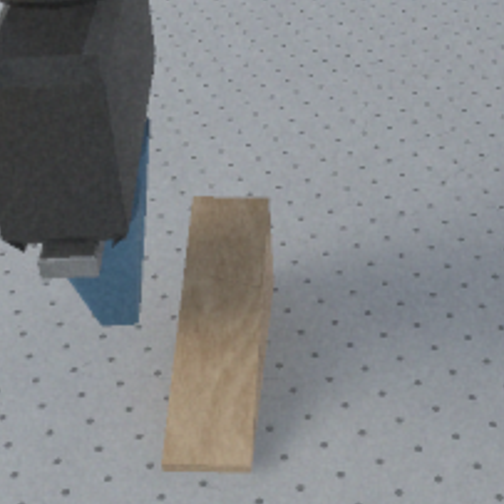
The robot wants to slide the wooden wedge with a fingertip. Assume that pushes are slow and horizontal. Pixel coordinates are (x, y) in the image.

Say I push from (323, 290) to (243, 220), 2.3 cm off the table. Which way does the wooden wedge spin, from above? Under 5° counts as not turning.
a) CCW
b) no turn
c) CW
a
